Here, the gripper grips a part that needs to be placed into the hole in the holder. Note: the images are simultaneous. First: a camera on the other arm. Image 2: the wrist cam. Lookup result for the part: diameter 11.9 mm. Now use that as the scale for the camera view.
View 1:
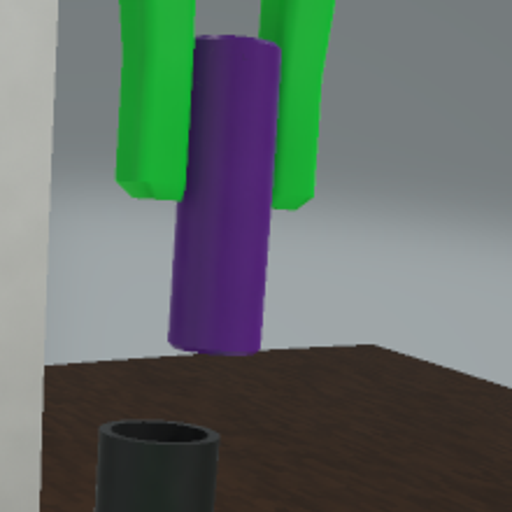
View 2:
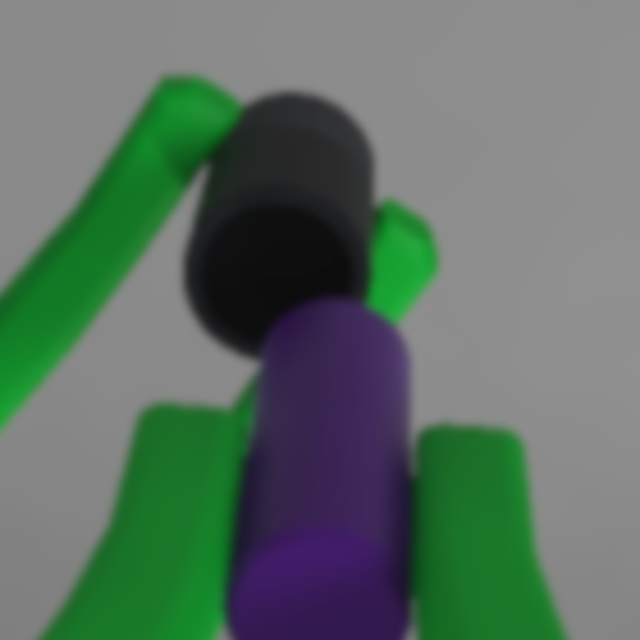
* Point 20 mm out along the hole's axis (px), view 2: [262, 371]
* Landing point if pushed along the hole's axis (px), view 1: [207, 434]
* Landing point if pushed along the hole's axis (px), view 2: [339, 314]
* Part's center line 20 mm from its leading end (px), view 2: [327, 478]
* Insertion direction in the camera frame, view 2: [0.08, -0.41, 0.91]
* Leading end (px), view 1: [213, 349]
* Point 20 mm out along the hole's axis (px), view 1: [169, 277]
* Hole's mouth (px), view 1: [159, 431]
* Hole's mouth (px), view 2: [276, 276]
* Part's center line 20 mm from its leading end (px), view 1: [224, 193]
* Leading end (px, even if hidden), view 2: [335, 366]
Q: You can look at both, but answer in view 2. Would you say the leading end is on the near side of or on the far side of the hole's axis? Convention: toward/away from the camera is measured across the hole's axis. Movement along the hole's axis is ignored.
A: Far side
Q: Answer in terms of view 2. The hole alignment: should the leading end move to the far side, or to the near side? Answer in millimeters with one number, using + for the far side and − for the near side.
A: -2.8
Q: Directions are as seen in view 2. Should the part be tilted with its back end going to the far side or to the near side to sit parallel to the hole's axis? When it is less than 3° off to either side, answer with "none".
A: none
